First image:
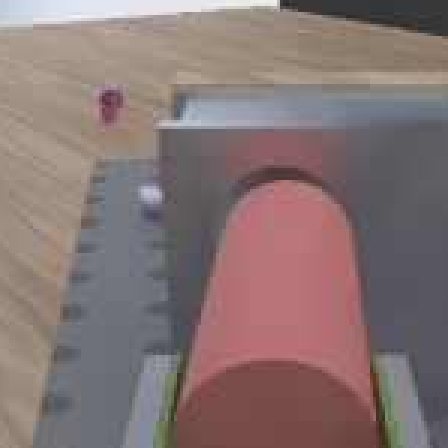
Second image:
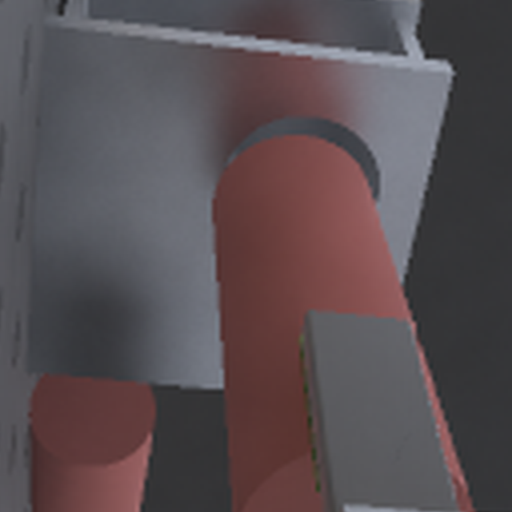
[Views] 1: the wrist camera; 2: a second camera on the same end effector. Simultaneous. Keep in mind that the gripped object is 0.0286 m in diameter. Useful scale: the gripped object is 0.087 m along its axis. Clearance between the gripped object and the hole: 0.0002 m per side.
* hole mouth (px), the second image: (300, 188)
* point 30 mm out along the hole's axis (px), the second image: (313, 274)
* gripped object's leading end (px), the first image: (286, 246)
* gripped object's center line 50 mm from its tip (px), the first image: (281, 340)
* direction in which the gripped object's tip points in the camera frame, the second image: [-0.06, -0.51, 0.86]
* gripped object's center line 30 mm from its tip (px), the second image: (308, 293)
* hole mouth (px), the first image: (279, 231)
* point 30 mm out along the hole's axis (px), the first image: (280, 282)
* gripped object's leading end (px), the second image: (291, 208)
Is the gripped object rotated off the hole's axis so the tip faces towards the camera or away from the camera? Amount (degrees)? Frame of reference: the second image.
away, 1 degree
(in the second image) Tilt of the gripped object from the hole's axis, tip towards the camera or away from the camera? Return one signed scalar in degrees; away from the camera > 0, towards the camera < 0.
1
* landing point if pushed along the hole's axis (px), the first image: (286, 238)
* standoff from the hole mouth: 5 mm
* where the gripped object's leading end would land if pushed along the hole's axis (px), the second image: (290, 195)
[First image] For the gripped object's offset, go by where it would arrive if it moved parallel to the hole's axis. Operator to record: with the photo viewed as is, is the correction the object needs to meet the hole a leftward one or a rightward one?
Leftward
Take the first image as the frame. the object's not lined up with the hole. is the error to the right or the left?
to the right
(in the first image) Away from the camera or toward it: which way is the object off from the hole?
away
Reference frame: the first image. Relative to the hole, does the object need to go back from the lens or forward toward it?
Forward toward the lens, 2 mm.
